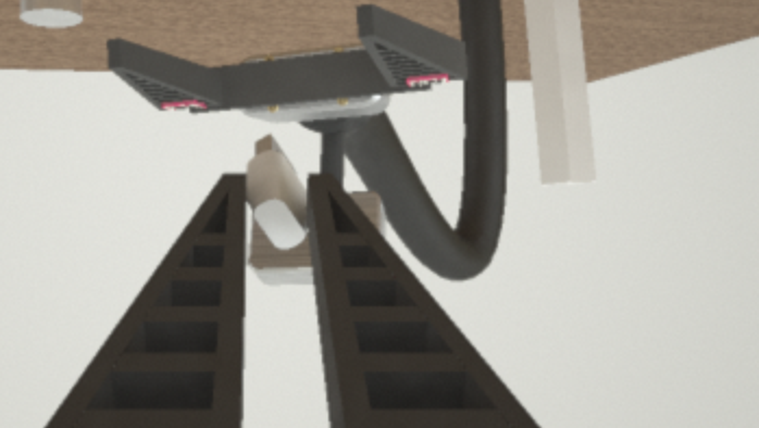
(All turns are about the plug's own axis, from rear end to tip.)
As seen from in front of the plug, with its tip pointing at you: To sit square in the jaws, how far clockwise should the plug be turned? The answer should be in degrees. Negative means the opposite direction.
-32
